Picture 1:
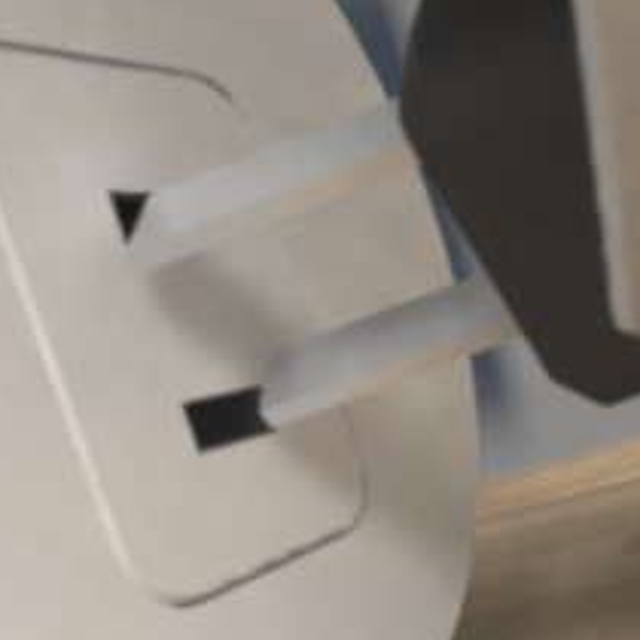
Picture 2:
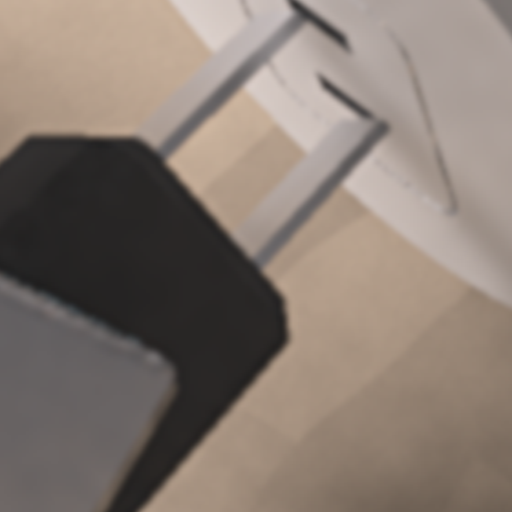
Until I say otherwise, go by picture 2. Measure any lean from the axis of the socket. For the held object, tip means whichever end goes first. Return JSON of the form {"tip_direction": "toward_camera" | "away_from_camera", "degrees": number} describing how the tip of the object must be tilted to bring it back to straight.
{"tip_direction": "toward_camera", "degrees": 8.7}
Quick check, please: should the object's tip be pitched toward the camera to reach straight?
Yes
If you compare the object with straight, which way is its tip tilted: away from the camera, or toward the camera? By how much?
Away from the camera, 8.7 degrees
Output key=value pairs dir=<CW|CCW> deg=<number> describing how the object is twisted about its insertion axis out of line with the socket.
dir=CCW deg=35.1
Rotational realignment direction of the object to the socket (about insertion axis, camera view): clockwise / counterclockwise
clockwise
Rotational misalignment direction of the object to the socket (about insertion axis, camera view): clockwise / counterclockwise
counterclockwise
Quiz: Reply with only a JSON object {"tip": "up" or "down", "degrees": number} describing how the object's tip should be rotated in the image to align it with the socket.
{"tip": "down", "degrees": 4.6}
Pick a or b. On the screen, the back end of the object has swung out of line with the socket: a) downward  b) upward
a
